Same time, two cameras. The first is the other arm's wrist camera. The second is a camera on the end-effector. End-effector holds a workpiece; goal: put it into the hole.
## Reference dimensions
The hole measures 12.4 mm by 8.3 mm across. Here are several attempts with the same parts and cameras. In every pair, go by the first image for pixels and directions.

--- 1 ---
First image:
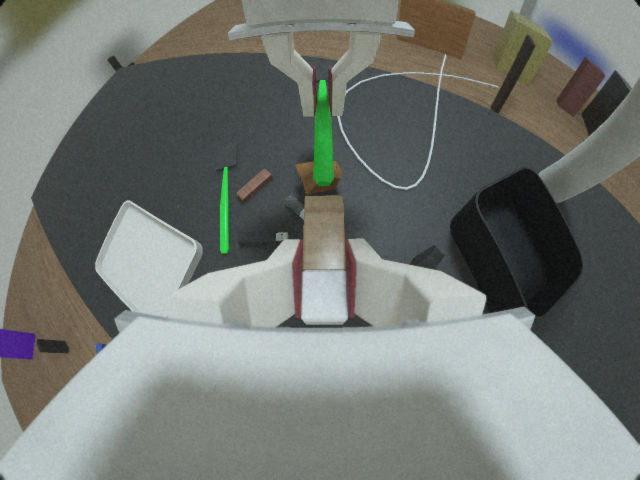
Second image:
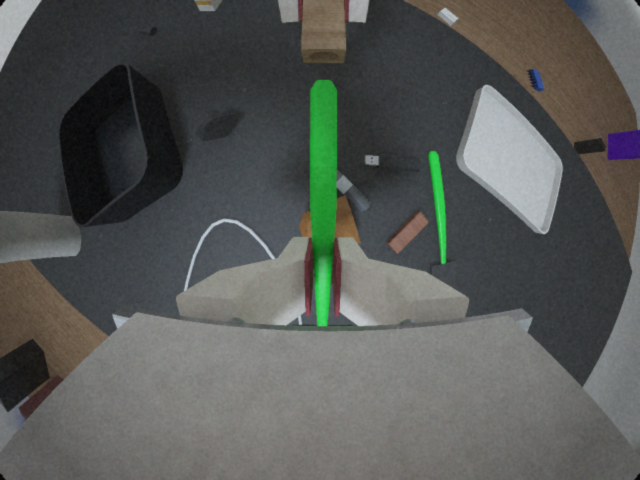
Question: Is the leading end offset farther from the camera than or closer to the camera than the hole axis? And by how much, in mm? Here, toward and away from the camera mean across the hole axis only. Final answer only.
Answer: 0 mm
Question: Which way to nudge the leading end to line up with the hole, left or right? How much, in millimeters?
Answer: 0 mm
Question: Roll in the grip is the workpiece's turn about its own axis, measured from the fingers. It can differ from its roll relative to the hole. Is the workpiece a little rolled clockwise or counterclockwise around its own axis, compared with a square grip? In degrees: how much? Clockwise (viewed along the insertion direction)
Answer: 0.0 deg
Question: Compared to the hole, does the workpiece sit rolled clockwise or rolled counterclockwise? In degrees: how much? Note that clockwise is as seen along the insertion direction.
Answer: 0.0 deg
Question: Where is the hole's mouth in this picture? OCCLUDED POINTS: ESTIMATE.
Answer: (323, 203)
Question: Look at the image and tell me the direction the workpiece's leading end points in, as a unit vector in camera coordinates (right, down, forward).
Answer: [0.00, 0.91, -0.42]

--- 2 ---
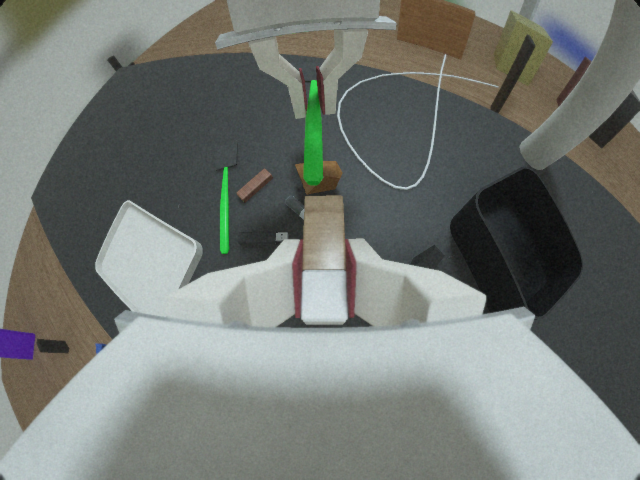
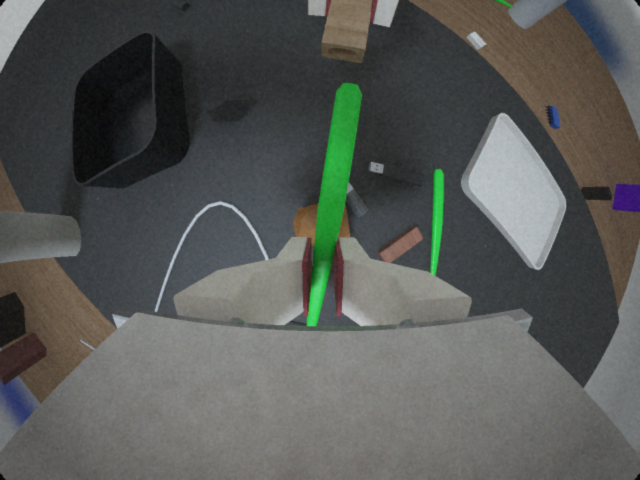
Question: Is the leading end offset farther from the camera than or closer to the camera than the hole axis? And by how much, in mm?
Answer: 2 mm farther
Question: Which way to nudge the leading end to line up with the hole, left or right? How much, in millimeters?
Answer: 6 mm right
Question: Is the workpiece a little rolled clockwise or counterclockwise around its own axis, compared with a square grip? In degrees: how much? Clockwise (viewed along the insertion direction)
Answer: 5.5 deg counterclockwise
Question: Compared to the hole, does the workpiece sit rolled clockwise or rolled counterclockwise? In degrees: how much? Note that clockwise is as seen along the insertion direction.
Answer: 4.2 deg counterclockwise
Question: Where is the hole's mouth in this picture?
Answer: (323, 203)
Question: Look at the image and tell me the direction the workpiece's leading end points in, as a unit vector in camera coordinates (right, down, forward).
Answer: [0.01, 0.91, -0.42]

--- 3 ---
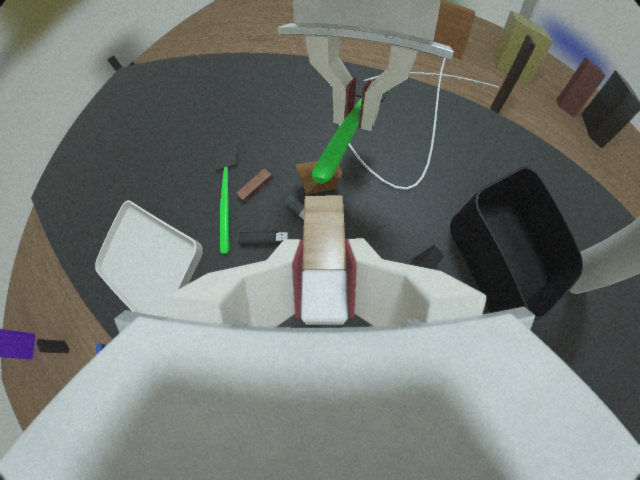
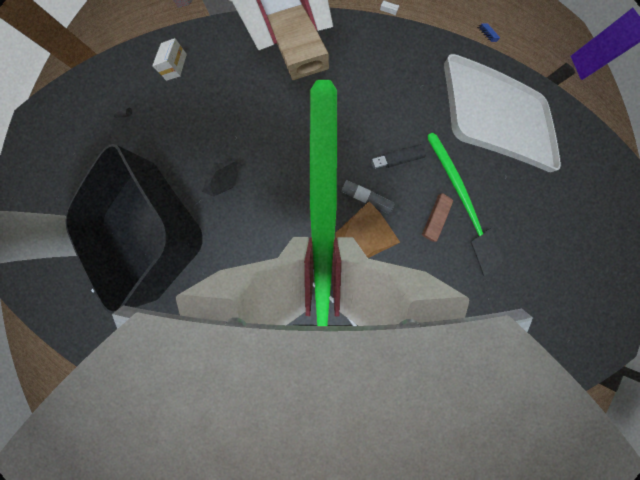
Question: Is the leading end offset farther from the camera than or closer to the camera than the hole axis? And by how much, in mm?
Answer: 4 mm closer
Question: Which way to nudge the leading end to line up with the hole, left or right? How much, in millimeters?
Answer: 3 mm right
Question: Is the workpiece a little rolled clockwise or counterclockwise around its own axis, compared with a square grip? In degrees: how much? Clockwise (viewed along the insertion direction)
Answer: 0.0 deg
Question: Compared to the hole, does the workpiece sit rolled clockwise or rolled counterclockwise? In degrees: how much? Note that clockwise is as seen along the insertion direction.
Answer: 0.0 deg
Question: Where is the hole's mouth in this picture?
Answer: (323, 203)
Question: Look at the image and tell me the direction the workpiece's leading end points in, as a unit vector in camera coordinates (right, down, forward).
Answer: [-0.34, 0.79, -0.51]

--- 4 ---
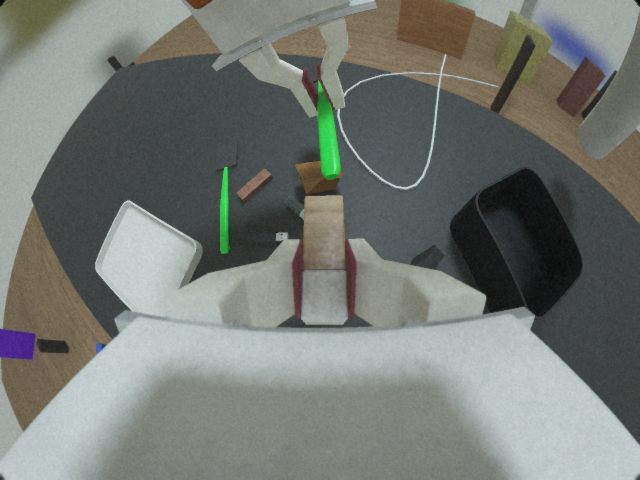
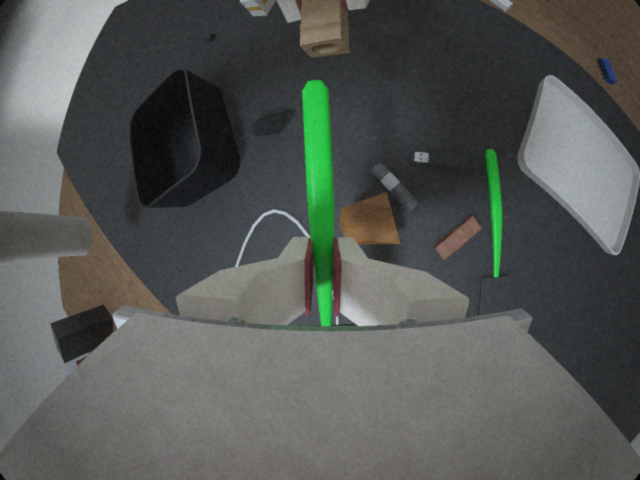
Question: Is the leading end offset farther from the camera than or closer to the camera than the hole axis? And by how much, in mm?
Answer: 1 mm closer
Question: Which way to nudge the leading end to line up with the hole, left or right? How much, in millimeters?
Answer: 4 mm left
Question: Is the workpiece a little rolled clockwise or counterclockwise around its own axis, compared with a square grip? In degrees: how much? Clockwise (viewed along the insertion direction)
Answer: 0.2 deg clockwise
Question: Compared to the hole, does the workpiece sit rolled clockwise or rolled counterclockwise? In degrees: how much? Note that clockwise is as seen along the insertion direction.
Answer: 20.3 deg clockwise
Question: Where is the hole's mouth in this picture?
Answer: (323, 203)
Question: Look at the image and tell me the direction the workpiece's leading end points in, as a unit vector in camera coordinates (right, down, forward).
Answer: [0.05, 0.90, -0.43]

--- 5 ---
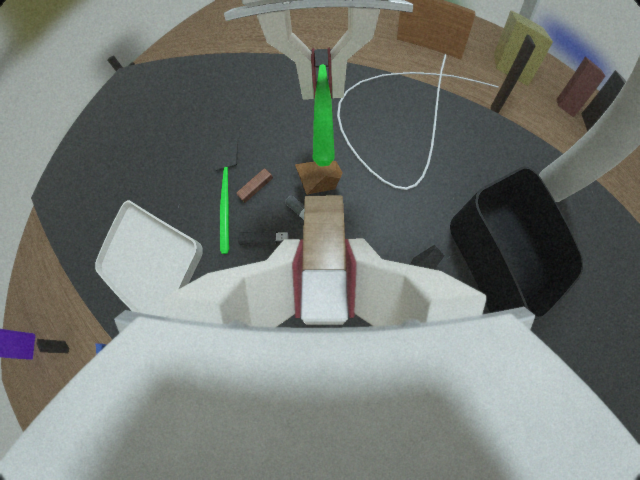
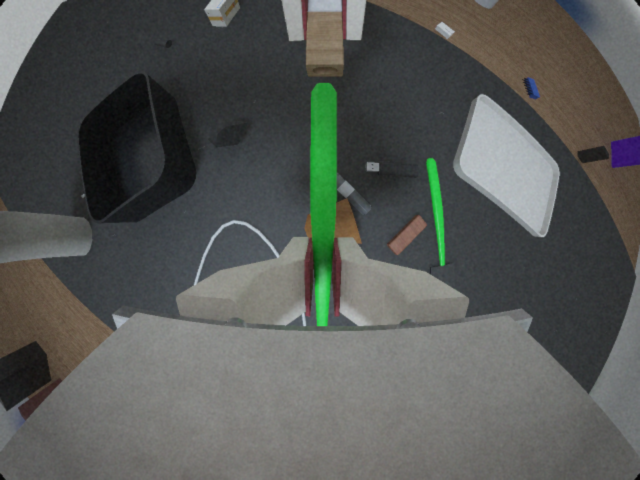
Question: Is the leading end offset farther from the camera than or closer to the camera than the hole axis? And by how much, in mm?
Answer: 14 mm closer
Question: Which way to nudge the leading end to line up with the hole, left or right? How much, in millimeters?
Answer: 0 mm
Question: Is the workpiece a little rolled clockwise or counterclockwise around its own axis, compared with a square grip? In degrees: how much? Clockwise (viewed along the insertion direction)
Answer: 0.0 deg
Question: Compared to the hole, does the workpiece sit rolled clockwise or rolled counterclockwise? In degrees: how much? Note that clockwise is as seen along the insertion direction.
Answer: 1.6 deg clockwise
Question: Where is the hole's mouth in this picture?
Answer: (323, 203)
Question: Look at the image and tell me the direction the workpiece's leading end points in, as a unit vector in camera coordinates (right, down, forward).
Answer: [0.00, 0.91, -0.42]

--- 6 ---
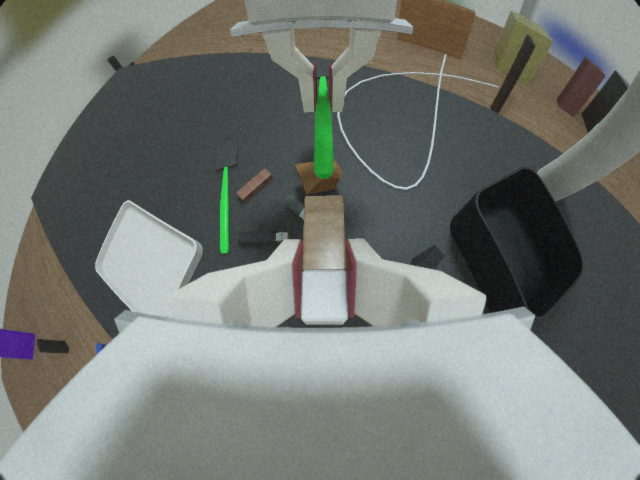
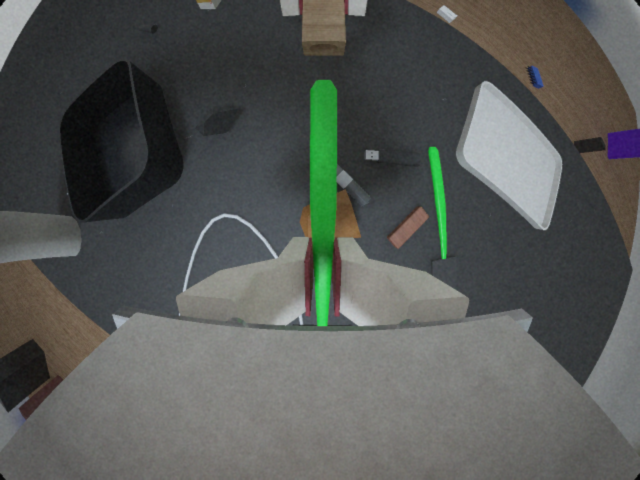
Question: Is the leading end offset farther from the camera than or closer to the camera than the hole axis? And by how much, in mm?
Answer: 1 mm closer
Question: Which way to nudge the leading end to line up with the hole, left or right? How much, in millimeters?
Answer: 0 mm
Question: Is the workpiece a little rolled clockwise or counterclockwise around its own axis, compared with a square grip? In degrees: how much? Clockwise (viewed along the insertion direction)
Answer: 0.0 deg
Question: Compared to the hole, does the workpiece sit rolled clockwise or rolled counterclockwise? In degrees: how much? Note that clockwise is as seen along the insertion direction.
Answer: 0.0 deg
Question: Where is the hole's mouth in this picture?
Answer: (323, 203)
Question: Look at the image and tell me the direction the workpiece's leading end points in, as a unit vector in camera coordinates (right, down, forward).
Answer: [0.00, 0.91, -0.42]
